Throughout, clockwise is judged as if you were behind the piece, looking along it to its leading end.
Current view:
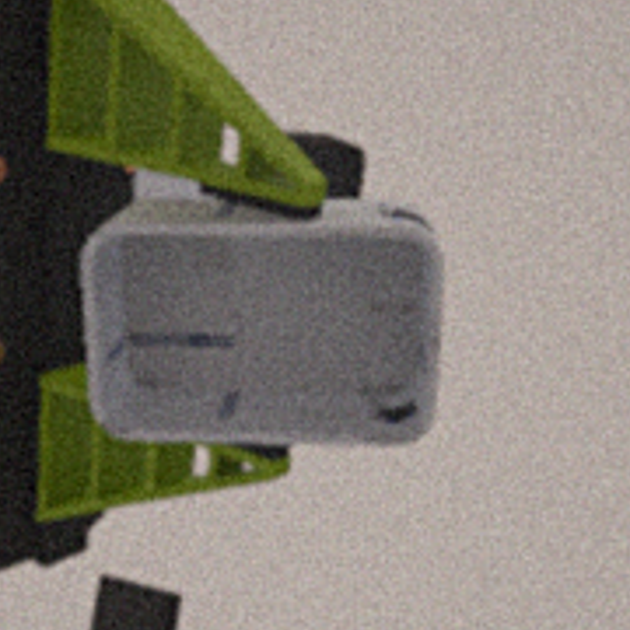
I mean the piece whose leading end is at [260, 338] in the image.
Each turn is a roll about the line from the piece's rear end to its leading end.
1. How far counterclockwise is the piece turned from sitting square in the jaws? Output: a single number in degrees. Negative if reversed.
-6

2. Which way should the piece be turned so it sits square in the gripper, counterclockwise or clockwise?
Counterclockwise

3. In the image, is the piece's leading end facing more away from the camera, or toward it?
Toward
